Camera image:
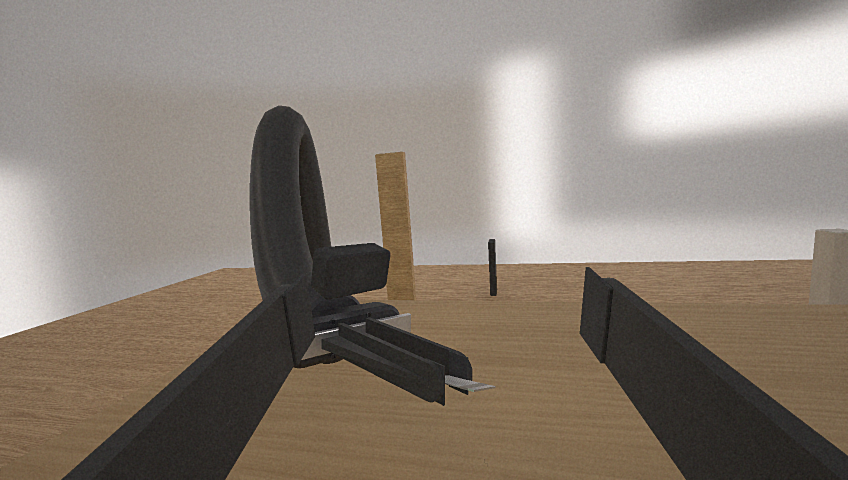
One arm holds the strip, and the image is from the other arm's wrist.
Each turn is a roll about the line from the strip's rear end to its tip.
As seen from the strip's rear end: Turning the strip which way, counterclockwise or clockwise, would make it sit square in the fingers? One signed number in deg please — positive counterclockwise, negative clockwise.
-11
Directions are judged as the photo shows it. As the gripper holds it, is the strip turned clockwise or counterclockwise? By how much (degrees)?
Clockwise, 11°
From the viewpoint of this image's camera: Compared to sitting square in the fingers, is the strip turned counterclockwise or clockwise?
Clockwise
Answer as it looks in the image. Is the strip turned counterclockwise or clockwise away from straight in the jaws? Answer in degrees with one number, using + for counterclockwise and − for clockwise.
-11
